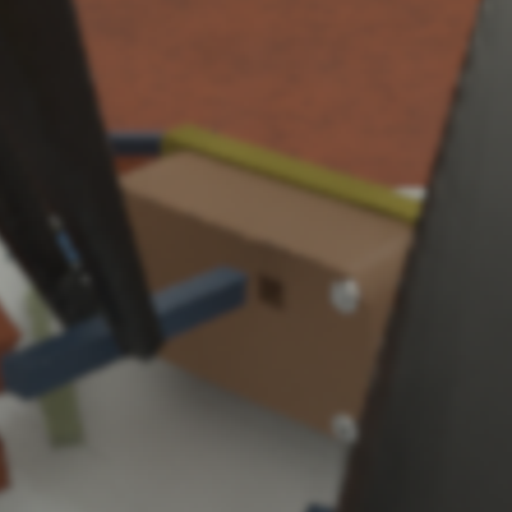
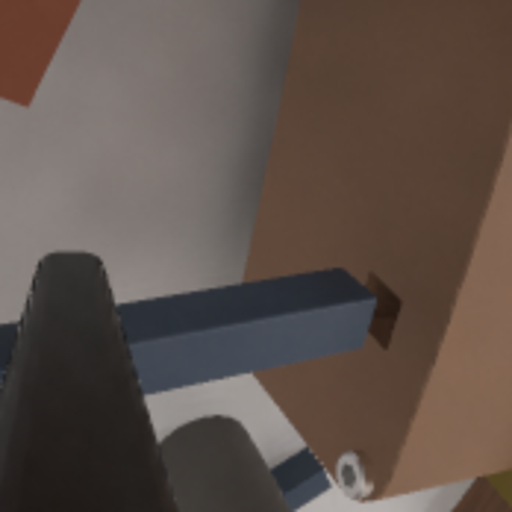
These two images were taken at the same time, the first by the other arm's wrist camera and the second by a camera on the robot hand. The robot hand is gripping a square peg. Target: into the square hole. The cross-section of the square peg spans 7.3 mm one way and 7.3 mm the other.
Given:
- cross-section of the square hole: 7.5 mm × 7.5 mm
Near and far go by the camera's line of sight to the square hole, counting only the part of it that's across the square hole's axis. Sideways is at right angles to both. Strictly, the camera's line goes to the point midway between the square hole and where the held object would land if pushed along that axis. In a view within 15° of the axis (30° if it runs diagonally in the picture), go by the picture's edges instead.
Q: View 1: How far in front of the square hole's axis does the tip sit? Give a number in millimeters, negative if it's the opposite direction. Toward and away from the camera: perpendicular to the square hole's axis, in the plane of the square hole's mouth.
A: -0.5

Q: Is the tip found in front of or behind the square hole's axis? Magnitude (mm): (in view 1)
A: 0.5 mm behind

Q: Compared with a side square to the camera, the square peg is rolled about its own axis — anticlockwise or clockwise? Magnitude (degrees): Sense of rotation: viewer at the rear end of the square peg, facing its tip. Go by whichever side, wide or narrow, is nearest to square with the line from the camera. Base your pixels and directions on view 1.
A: Can't tell exactly from this view: probably between 54° clockwise and 4° clockwise. I'd look again from closer, or from another side.

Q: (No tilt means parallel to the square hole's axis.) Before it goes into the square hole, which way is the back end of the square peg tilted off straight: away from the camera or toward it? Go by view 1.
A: The back end is tilted 4° toward the camera.

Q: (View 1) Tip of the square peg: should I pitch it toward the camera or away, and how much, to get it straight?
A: Toward, 4°

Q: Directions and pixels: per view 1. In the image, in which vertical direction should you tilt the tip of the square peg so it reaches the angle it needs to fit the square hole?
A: Up

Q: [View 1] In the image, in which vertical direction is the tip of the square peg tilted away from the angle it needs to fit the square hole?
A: Down
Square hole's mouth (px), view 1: (270, 291)
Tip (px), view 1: (235, 285)
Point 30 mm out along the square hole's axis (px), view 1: (177, 345)
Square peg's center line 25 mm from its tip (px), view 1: (155, 319)
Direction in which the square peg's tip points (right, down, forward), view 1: [0.48, -0.17, 0.86]
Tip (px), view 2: (351, 307)
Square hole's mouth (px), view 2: (378, 310)
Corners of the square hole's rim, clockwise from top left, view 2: (369, 269), (402, 301), (386, 351), (355, 318)
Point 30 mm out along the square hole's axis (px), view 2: (164, 334)
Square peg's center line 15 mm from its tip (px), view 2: (247, 327)
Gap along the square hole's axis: 7.7 mm
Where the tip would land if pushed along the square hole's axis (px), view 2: (401, 302)
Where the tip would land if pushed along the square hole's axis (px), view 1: (257, 273)

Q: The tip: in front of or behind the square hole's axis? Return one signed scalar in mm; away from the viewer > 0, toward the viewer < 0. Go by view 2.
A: -5.0

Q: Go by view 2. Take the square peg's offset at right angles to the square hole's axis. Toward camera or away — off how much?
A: 5.0 mm toward the camera.
